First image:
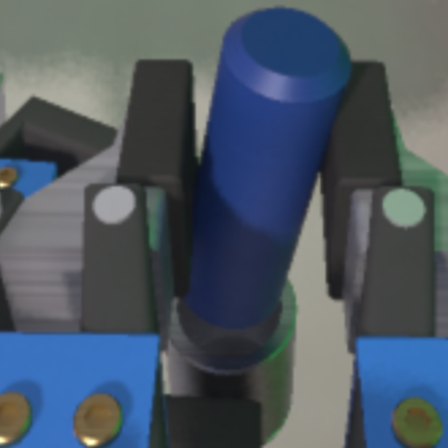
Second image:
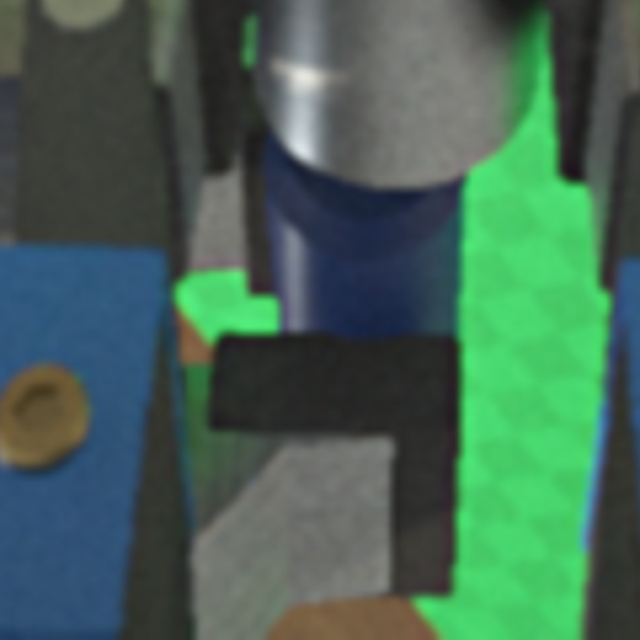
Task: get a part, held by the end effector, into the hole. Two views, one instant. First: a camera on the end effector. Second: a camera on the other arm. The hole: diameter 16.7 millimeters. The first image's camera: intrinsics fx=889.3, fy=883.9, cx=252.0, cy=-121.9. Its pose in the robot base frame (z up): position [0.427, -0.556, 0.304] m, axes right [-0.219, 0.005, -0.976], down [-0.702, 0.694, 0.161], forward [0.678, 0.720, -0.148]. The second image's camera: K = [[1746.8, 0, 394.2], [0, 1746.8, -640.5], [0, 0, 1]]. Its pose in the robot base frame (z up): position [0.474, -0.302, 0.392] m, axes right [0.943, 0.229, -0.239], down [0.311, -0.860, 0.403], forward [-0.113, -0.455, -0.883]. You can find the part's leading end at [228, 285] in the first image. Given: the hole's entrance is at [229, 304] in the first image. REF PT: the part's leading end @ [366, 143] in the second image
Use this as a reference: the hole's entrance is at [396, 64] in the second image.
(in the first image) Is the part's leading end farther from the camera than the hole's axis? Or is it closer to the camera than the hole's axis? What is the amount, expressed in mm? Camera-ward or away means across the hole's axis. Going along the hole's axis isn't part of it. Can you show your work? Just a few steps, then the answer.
The first image: tip at [228, 285], hole at [229, 304]
The second image: tip at [366, 143], hole at [396, 64]
Let g be the gap along the axis, d the offset away from the first image's camera, and s the offset to the right in the first image
s ≈ 0.0 mm
In the first image it looks 2.7 mm out along the axis: 0.51 g + 0.86 d = 2.7
In the second image it looks 5.7 mm out along the axis: 0.65 g + 0.04 d - 0.76 s = 5.7
Solving: g = 8.9 mm, d = -2.1 mm
Answer: 2.1 mm closer
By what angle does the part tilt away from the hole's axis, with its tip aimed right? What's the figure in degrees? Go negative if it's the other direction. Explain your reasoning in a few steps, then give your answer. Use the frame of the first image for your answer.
Tip at [228, 285]
50 mm back along its center line: [288, 47]
If it were straight, that would be at [223, 45]
The difference has a component of 65.3 px right
At about 8.28 px/mm, that's 65.3 / 8.28 = 7.9 mm
Its tail end leans asin(7.9 / 50) = 9° that way, so its tip points left
Answer: -9
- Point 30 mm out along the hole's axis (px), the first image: [226, 184]
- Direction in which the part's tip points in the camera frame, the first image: [-0.16, 0.83, 0.54]
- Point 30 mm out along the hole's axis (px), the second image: [392, 315]
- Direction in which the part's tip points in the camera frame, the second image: [0.00, -0.80, -0.60]
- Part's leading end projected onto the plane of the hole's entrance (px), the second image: [367, 63]
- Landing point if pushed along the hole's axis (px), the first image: [229, 318]
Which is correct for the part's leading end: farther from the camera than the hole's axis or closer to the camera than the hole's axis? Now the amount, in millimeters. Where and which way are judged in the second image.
0.1 mm farther
